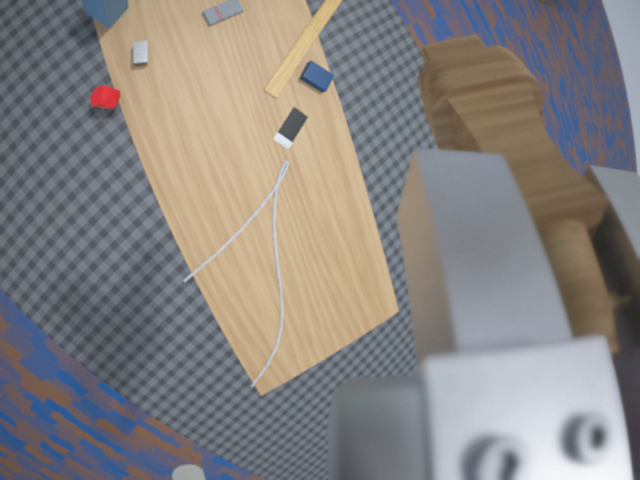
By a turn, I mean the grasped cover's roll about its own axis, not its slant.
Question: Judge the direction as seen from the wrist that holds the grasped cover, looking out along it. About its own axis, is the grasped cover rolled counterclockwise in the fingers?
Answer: yes

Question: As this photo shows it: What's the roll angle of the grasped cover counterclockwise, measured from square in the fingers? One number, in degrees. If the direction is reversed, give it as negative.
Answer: 21

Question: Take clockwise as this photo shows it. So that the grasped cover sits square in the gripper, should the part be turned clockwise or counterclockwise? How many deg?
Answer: 21° clockwise

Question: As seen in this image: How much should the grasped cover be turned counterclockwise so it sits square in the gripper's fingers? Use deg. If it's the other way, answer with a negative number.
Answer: -21
